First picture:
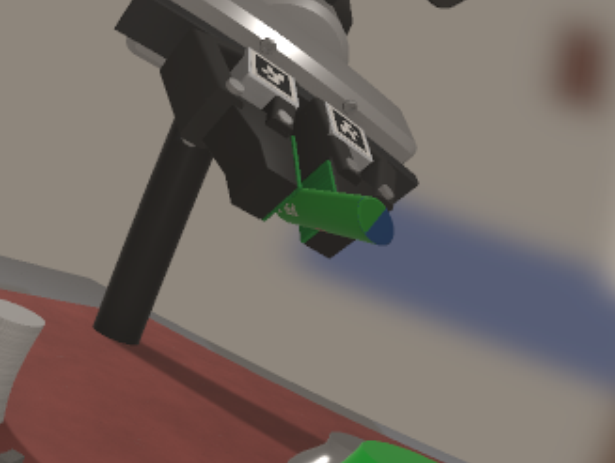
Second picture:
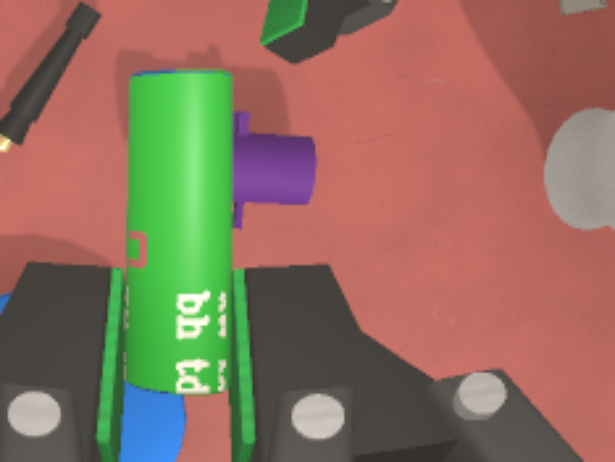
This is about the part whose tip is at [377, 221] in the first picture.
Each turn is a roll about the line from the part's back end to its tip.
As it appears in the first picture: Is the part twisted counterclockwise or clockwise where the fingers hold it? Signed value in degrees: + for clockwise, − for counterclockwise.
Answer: 18
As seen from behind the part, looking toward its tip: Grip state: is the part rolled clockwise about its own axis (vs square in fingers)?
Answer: no
